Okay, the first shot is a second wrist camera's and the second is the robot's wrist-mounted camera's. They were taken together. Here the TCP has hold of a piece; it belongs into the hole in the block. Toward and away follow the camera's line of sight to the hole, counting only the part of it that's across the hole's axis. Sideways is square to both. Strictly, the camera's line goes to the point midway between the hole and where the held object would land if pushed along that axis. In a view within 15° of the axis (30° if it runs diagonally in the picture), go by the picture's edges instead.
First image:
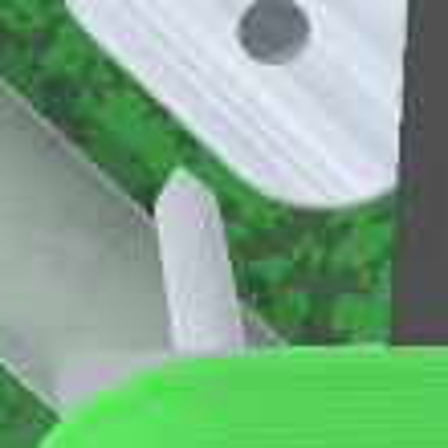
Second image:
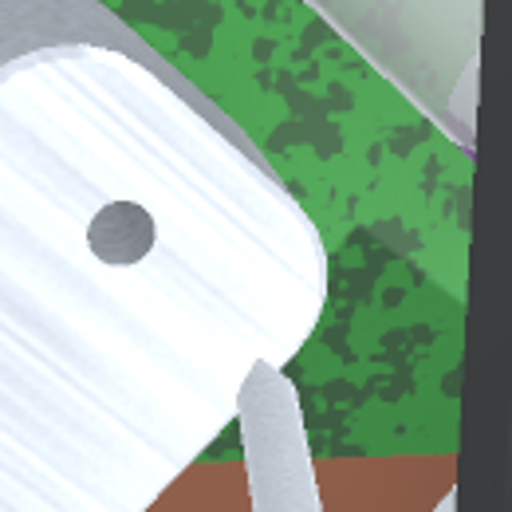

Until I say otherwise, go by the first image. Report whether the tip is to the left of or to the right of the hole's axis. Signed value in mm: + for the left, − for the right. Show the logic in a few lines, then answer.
Tip at (179, 170), hole at (274, 31)
Gap along the axis ≈ 31.7 mm
Pushed straight in, it lands at (208, 29)
Its miss has a component of 64.7 px to the left
Scale that way ≈ 10.94 px/mm
Offset = 64.7 / 10.94 = 5.9 mm
=> +5.9
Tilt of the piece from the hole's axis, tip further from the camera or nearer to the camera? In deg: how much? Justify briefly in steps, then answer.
Tip at (179, 170)
20 mm back along its center line: (199, 285)
If it were straight, that would be at (156, 284)
The difference has a component of 5.2 px nearer to the camera
At about 12.42 px/mm, that's 5.2 / 12.42 = 0.4 mm
Its back end leans asin(0.4 / 20) = 1° that way, so its tip points further from the camera
=> 1 deg further
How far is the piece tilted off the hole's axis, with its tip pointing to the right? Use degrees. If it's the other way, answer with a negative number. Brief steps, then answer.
Tip at (179, 170)
20 mm back along its center line: (199, 285)
If it were straight, that would be at (156, 284)
The difference has a component of 43.1 px to the right
At about 14.03 px/mm, that's 43.1 / 14.03 = 3.1 mm
Its back end leans asin(3.1 / 20) = 9° that way, so its tip points to the left
=> -9
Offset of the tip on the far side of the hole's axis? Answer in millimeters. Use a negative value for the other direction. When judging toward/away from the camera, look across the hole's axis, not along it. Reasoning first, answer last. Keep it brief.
The first image: tip at (179, 170), hole at (274, 31)
The second image: tip at (259, 361), hole at (121, 233)
Let g be the gap along the axis, d the offset away from the first image's camera, and s the offset to the right in the first image
s ≈ -5.9 mm
In the first image it looks 11.7 mm out along the axis: 0.35 g + 0.94 d + 0.04 s = 11.7
In the second image it looks 14.4 mm out along the axis: 0.39 g - 0.79 d - 0.48 s = 14.4
Solving: g = 31.6 mm, d = 0.9 mm
=> +0.9
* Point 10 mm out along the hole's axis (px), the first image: (268, 71)
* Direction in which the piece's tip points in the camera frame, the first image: [0.00, -0.47, 0.88]
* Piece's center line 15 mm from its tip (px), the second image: (274, 442)
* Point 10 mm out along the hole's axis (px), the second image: (140, 272)
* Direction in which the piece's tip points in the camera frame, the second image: [0.00, -0.47, 0.88]
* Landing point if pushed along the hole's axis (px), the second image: (183, 228)
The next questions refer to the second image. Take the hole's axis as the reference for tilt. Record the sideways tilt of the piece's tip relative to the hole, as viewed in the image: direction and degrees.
Right, 8°
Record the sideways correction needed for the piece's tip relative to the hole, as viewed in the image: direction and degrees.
Left, 8°
